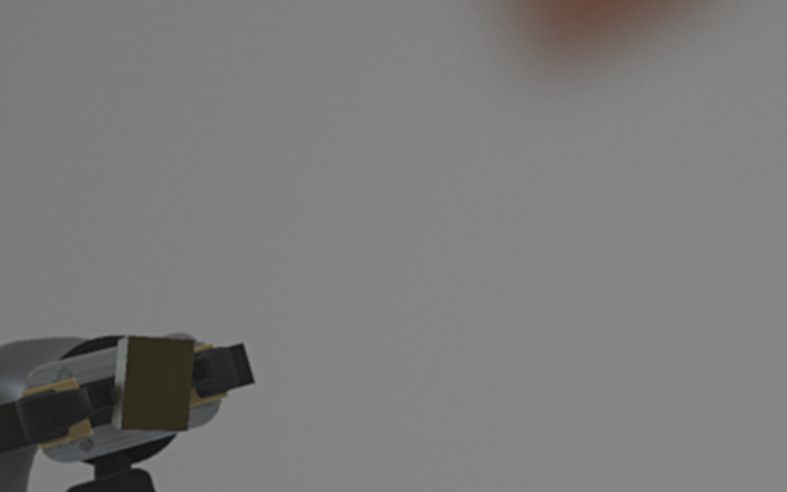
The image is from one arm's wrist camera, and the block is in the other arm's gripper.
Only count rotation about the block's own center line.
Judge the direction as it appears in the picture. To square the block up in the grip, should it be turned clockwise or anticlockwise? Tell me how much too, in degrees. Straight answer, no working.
anticlockwise, 19°
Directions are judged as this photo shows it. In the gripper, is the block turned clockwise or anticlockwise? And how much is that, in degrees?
clockwise, 19°
